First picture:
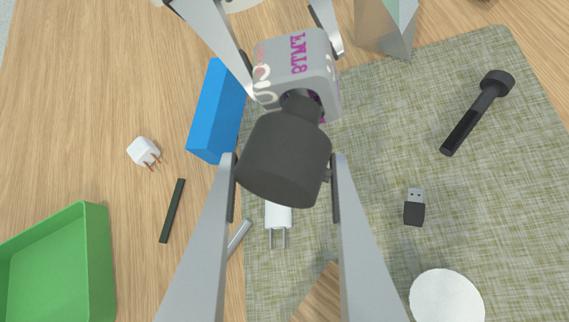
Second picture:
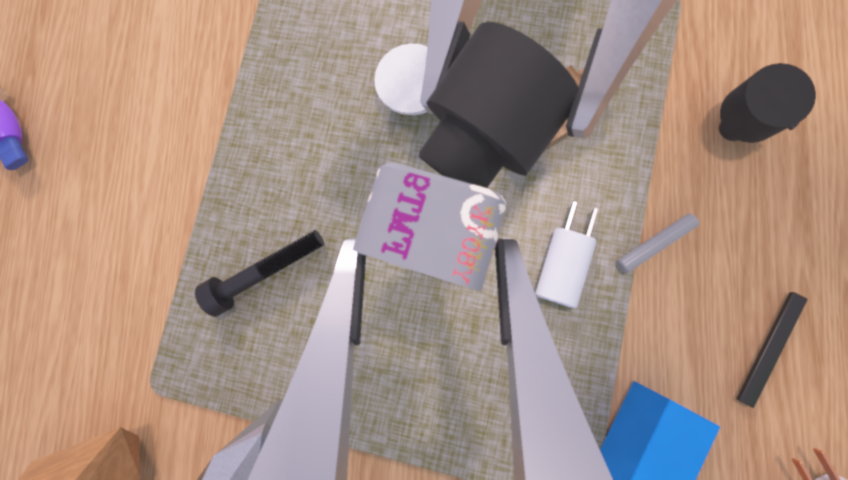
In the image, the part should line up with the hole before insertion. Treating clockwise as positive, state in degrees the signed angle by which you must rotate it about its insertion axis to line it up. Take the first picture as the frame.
-18.5°

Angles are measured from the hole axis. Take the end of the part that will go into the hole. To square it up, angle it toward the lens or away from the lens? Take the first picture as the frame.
Toward the lens

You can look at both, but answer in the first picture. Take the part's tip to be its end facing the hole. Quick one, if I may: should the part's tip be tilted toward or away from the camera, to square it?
Toward

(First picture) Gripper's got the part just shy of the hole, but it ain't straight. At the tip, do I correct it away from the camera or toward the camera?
Toward

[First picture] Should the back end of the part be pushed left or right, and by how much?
Right, 20.0°

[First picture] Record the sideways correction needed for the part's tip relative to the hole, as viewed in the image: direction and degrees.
Left, 20.0°

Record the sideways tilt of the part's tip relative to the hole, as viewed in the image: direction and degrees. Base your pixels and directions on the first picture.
Right, 20.0°
